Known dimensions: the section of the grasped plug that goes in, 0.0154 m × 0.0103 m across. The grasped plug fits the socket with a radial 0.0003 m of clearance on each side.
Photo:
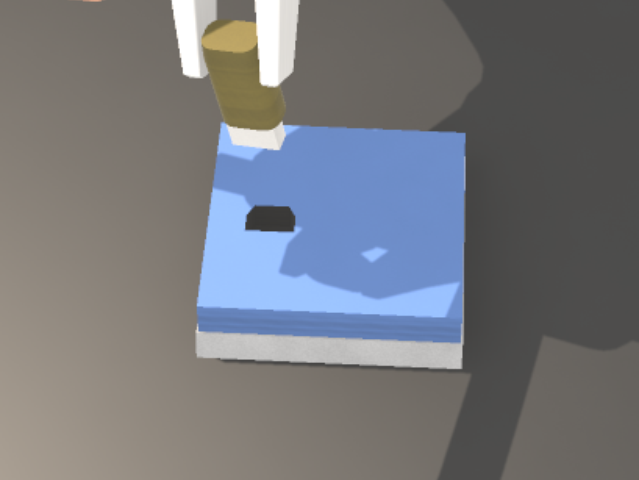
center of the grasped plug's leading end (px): [261, 135]
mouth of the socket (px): [270, 218]
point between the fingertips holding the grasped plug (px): [238, 76]
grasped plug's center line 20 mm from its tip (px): [248, 92]
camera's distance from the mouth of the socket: 69.4 cm
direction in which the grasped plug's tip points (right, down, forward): [0.16, 0.72, 0.67]
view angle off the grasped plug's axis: 43 deg
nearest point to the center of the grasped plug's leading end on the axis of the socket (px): [268, 125]
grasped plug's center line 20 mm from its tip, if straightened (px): [260, 89]
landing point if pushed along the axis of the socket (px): [264, 228]
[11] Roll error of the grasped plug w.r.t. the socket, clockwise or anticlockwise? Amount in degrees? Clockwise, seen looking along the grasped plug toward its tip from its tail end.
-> 14 deg clockwise
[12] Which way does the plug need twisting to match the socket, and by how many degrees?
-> Counterclockwise, 14°
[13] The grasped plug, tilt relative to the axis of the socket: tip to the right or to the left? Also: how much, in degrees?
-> 10 deg right
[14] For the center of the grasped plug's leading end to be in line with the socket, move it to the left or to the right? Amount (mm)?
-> 2.2 mm right
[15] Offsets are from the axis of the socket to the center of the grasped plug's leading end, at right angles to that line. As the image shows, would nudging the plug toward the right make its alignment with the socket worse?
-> No
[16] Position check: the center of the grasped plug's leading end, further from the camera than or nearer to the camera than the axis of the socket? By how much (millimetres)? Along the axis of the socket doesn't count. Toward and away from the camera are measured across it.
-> 4.2 mm nearer
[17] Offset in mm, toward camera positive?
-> 4.2 mm
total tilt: 10 deg
